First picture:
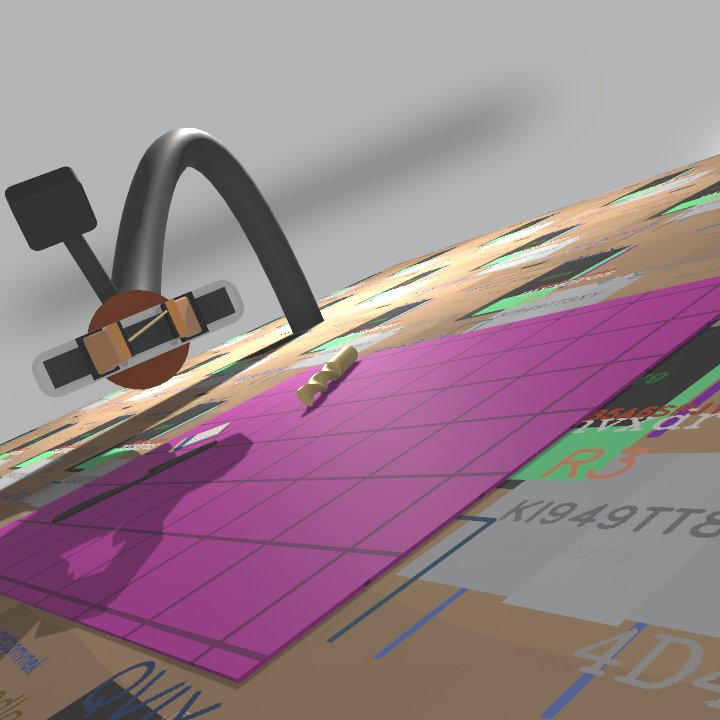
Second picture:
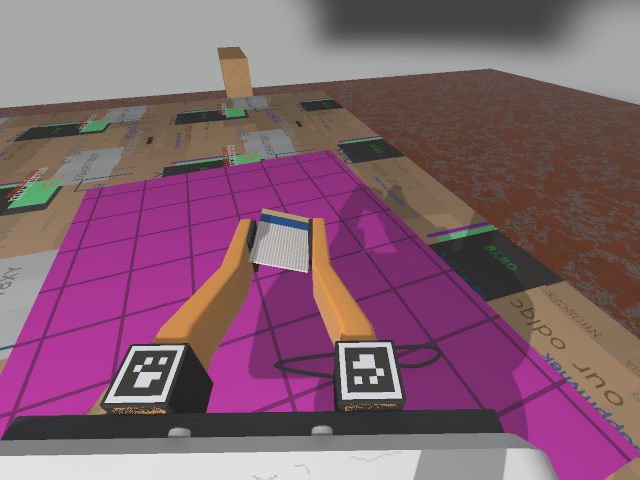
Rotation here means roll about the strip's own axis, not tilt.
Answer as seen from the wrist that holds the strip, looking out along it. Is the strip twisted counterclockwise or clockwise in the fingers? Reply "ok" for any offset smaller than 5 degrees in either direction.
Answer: clockwise
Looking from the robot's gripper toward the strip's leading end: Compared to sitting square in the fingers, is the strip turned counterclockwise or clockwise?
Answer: clockwise
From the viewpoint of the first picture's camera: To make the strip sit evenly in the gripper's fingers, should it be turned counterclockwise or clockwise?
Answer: clockwise
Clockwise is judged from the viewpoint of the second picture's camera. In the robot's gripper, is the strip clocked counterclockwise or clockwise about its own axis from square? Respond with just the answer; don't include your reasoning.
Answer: clockwise
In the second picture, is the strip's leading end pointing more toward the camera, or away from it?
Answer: away
